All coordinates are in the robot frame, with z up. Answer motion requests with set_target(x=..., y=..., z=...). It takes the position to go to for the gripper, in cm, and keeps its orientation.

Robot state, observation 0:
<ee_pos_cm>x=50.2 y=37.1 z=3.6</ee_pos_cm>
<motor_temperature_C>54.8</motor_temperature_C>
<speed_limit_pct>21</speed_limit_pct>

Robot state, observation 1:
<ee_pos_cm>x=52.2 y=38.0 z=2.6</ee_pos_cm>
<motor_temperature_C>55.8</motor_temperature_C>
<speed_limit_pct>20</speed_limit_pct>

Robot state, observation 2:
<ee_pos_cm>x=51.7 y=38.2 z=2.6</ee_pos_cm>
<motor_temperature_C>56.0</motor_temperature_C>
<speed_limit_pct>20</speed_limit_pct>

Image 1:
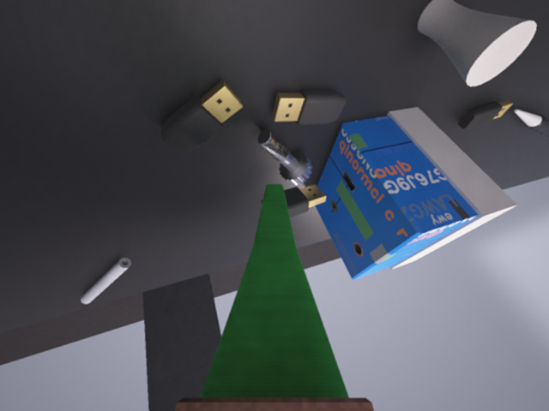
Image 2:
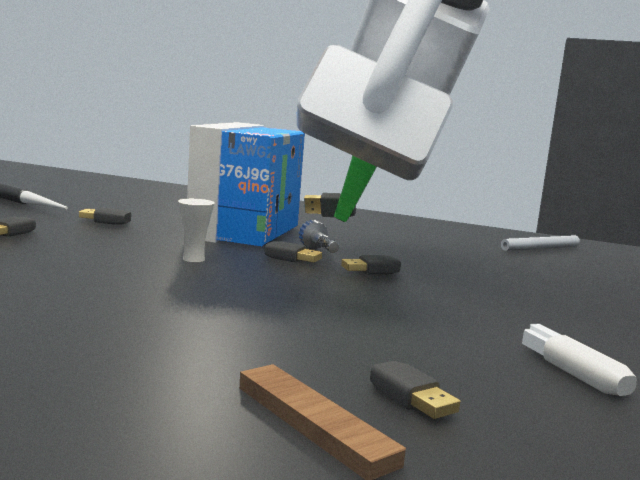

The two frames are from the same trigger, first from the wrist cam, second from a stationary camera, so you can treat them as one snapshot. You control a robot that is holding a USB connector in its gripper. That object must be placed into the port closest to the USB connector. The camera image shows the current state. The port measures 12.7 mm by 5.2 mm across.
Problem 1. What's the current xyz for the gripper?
x=51.7 y=38.2 z=2.6
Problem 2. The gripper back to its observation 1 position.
set_target(x=52.2, y=38.0, z=2.6)
